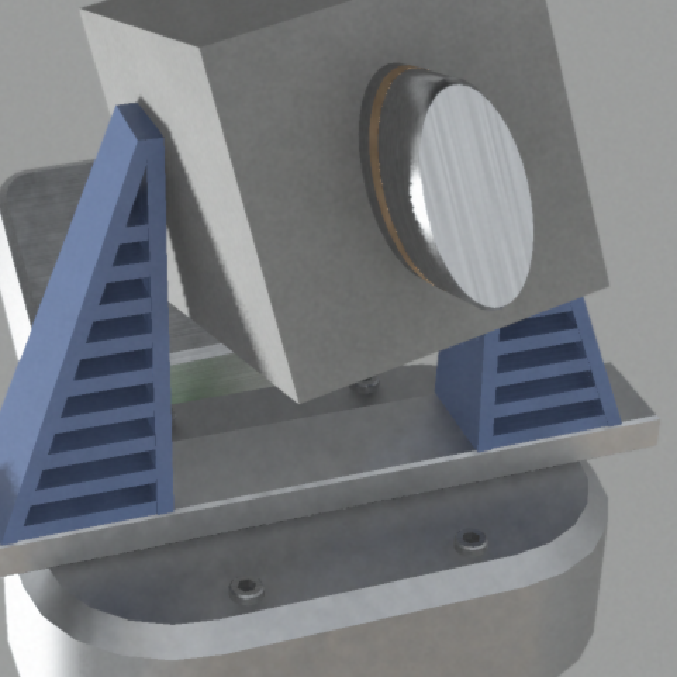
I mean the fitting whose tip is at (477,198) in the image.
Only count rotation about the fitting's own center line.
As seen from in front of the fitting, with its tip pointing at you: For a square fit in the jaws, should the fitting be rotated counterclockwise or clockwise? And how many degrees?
11 degrees clockwise
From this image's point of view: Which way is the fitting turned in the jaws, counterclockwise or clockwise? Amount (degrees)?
11 degrees counterclockwise
